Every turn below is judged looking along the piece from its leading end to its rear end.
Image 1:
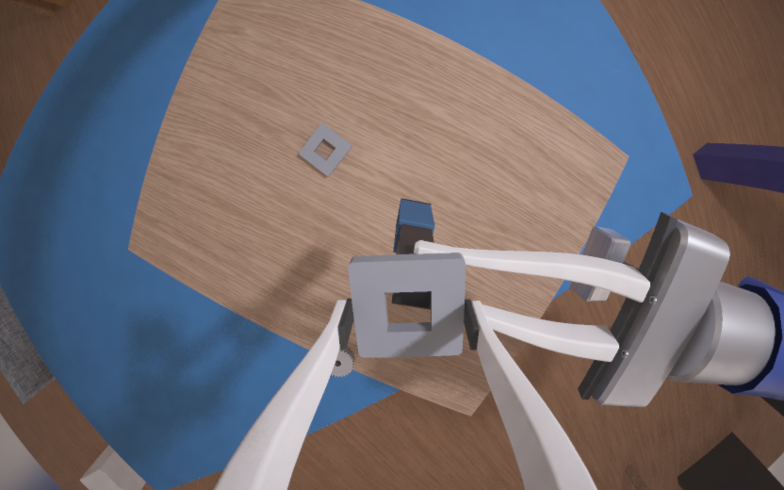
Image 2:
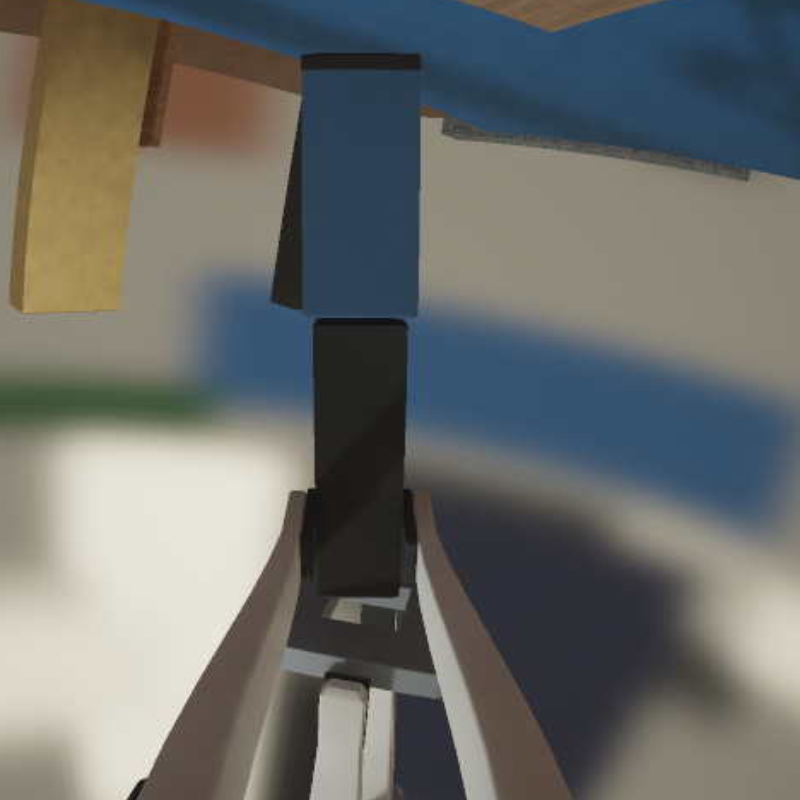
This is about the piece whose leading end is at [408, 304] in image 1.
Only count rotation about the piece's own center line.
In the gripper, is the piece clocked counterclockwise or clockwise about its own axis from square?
Clockwise
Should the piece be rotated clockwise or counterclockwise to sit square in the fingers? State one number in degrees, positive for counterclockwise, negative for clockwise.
+2
